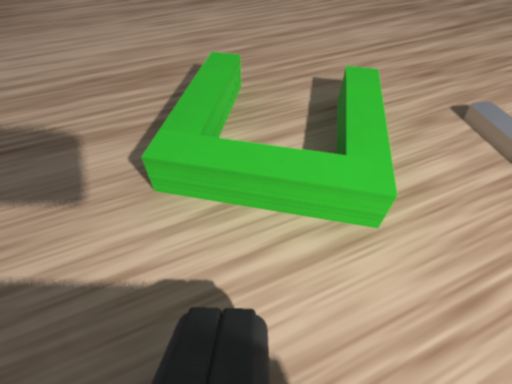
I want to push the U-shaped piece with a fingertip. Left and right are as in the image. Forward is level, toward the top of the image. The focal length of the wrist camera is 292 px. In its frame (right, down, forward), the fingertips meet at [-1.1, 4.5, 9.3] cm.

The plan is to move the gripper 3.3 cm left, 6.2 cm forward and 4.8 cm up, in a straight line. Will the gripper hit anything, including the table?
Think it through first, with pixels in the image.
Path of the gripper's tip: [222, 332] to [124, 91]
Height above the table: 1.6 cm to 6.3 cm
Nothing is in the way.
Answer: No
